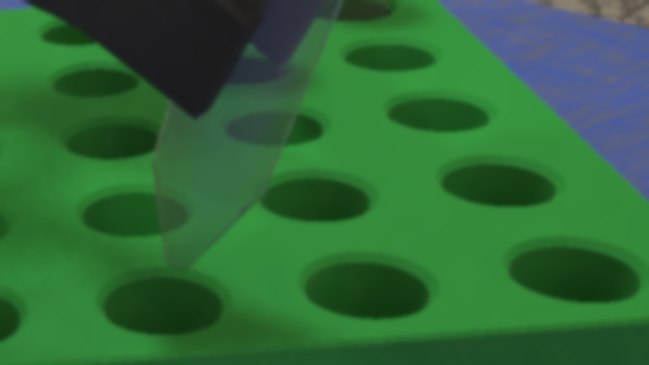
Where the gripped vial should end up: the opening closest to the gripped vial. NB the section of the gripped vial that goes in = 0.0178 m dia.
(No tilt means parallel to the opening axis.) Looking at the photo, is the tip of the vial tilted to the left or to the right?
To the left.
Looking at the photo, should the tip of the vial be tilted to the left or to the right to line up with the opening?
To the right.
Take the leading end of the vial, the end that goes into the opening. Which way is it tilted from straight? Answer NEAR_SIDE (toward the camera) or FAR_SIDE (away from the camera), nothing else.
FAR_SIDE
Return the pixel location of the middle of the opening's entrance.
(162, 299)
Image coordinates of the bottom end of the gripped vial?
(177, 261)
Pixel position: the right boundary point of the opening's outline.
(223, 301)
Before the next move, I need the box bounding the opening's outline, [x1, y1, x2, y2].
[103, 270, 223, 331]
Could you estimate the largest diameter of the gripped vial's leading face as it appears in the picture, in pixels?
27 px
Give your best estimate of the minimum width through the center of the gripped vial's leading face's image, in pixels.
16 px
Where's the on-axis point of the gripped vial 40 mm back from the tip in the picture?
(267, 10)
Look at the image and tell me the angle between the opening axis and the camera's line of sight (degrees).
61 degrees
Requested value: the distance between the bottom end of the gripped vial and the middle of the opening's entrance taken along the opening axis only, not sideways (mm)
7.1 mm
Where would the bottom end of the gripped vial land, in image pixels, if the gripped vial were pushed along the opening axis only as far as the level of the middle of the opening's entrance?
(174, 300)
